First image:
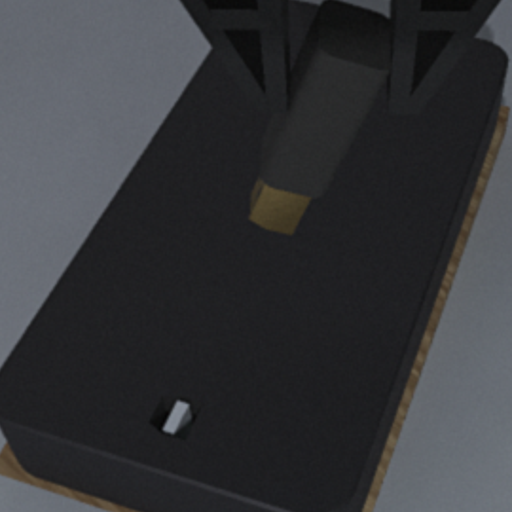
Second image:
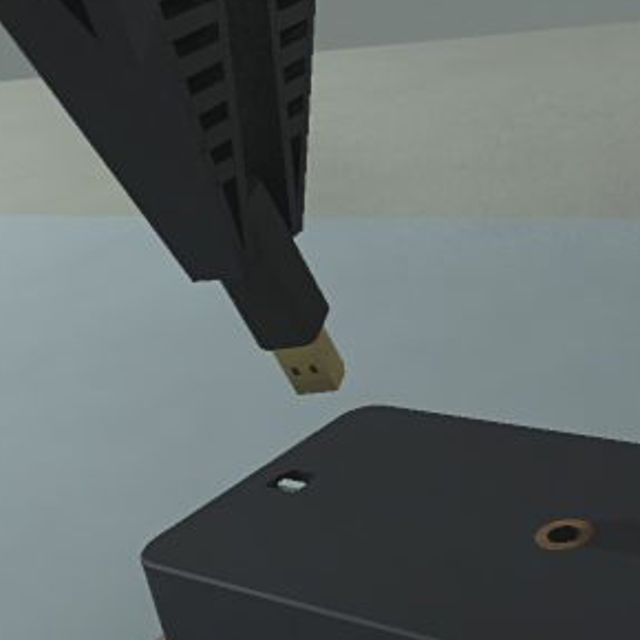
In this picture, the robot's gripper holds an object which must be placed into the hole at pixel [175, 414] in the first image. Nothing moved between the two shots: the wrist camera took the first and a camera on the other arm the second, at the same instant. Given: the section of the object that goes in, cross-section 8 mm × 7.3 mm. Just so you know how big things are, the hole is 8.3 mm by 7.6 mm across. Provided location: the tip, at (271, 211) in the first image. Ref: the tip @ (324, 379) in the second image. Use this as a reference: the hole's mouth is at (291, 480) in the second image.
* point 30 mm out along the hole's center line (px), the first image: (150, 312)
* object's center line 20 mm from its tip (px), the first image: (309, 132)
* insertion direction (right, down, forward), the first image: [0.00, 0.60, 0.80]
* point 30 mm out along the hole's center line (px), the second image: (256, 341)
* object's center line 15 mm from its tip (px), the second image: (288, 315)
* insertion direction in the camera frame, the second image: [0.17, 0.90, 0.40]
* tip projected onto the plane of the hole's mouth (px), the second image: (358, 524)
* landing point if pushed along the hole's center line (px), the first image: (277, 317)
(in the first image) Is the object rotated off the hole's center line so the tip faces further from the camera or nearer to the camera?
further
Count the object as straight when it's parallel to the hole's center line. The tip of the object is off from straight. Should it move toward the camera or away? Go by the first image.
toward
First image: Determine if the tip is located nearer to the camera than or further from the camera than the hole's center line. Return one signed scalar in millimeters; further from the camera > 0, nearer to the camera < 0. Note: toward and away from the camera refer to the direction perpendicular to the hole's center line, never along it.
+18.1
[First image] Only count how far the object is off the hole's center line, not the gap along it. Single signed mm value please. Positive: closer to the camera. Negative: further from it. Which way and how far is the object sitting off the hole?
-18.1
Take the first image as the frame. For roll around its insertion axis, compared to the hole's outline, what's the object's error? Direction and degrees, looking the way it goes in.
Counterclockwise 18.1°
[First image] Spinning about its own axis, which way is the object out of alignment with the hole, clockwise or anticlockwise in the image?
It's out anticlockwise.
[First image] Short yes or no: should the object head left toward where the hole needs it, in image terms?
Yes
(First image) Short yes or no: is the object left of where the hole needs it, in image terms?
No
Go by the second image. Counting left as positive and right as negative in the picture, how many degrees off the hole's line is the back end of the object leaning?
13.4°
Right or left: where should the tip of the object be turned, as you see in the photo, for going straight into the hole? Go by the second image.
left
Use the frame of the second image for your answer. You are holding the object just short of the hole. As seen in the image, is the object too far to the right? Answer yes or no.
Yes
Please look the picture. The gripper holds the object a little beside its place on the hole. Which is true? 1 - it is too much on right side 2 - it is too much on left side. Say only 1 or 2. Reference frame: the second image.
1
